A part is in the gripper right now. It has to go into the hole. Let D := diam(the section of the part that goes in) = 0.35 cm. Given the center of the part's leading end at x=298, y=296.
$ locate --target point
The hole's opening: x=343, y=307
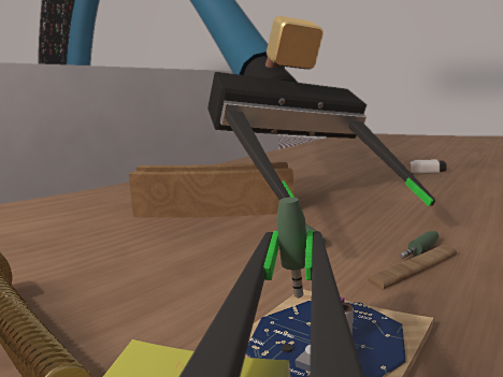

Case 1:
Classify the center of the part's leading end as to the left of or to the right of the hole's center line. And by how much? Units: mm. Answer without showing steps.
Left, 15.9 mm
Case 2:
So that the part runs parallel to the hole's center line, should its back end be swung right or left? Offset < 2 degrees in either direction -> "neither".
Right
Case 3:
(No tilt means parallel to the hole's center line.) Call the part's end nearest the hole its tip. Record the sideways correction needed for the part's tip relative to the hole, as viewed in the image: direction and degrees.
Left, 3°
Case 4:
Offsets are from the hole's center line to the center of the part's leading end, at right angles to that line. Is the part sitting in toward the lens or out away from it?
out
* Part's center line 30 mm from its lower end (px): x=291, y=222
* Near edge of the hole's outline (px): x=343, y=310
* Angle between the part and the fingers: 91 degrees
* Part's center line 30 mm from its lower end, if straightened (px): x=295, y=221
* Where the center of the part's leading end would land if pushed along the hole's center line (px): x=299, y=304
